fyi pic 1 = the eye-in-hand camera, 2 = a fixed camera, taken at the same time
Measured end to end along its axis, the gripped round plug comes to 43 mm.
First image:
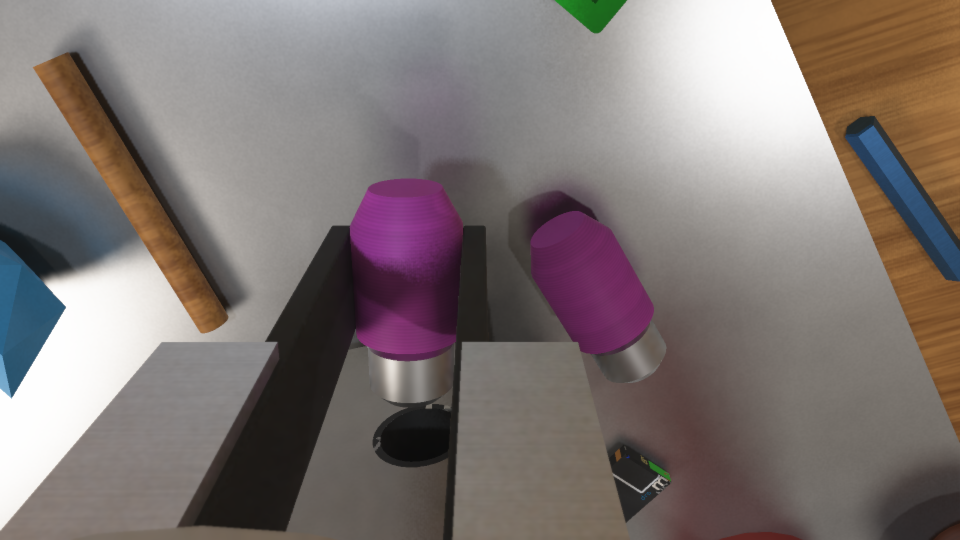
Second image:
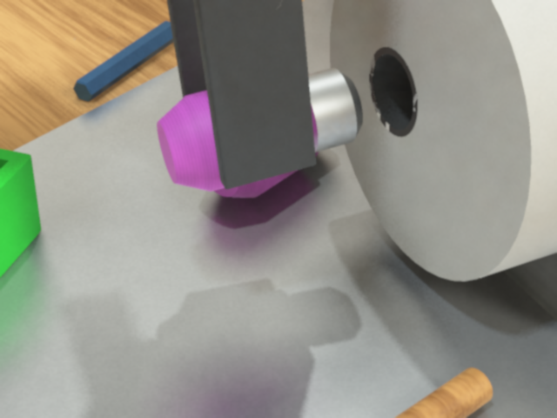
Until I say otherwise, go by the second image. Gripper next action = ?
Tilt the gripped round plug's rear end 9° toward the viewer, pivoting on its tip. Then slide it straight in.
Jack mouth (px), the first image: (421,434)
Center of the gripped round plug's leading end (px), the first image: (412,392)
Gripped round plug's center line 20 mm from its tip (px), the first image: (409,301)
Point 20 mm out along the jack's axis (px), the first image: (405,353)
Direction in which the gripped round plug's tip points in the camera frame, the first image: [0.00, 0.94, 0.35]
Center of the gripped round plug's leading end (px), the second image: (352,102)
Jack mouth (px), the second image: (392,92)
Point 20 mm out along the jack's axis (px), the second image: (314,111)
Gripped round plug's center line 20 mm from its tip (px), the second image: (267,125)
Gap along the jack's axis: 10.5 mm
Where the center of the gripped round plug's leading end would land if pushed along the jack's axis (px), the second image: (393,92)
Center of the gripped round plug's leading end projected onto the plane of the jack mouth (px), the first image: (420,434)

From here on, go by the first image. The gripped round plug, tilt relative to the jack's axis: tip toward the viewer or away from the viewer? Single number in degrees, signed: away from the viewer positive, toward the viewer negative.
-5

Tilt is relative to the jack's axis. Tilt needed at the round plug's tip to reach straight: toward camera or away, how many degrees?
Away, 5°
